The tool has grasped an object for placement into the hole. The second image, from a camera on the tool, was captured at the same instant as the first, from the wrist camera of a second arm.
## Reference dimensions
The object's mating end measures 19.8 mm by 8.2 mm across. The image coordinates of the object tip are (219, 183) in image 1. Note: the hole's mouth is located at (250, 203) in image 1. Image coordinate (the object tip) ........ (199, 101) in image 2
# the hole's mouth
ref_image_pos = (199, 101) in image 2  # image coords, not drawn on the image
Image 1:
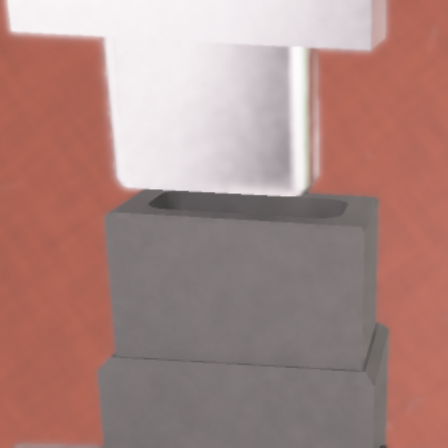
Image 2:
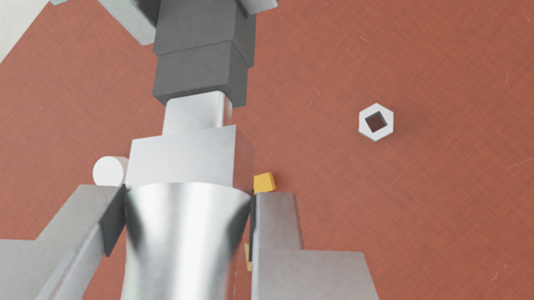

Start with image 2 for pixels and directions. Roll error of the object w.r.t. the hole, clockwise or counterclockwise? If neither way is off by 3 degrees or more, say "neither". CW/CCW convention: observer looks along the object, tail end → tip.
neither
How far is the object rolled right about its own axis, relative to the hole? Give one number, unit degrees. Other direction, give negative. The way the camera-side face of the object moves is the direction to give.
0
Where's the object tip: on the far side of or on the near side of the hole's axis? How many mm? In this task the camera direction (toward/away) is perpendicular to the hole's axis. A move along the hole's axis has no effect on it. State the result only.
Near side, 4.4 mm
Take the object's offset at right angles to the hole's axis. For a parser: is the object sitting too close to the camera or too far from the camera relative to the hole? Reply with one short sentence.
It is too close to the camera.
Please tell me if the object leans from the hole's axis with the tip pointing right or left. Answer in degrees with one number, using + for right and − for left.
0
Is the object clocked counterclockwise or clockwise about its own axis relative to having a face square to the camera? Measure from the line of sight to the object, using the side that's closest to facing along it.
Counterclockwise
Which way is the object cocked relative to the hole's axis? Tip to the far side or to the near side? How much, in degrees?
Far side, 1 degree
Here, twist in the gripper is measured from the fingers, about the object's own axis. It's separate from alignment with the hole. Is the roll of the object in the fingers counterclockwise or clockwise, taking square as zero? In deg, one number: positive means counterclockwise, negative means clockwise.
22
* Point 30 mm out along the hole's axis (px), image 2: (189, 190)
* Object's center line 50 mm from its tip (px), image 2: (181, 269)
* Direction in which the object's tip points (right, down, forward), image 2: [0.02, -0.90, 0.43]
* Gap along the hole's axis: 2.9 mm
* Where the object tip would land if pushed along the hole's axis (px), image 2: (200, 94)
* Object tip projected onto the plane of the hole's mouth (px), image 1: (220, 211)
